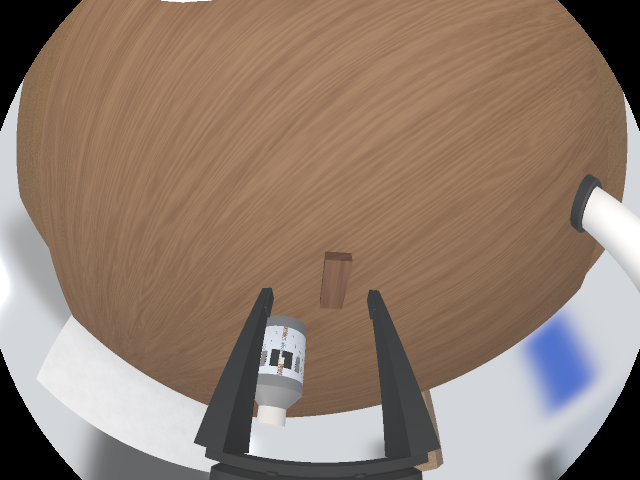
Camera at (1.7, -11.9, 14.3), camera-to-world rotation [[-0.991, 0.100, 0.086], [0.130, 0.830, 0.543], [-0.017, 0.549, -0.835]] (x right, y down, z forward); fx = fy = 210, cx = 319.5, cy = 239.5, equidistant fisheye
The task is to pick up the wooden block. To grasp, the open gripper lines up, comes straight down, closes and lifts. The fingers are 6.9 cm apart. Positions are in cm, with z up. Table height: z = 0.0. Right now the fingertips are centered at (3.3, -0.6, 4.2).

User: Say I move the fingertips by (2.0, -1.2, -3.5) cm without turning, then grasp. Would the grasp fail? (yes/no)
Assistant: yes

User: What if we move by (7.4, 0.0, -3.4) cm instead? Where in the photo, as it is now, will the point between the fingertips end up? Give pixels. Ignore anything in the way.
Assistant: (240, 270)

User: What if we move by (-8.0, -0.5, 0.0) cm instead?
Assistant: (428, 277)

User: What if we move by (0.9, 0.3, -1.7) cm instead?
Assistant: (310, 282)

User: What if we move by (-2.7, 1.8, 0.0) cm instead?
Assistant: (358, 306)

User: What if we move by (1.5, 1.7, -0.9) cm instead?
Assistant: (304, 301)

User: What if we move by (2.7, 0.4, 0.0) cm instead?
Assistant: (285, 300)
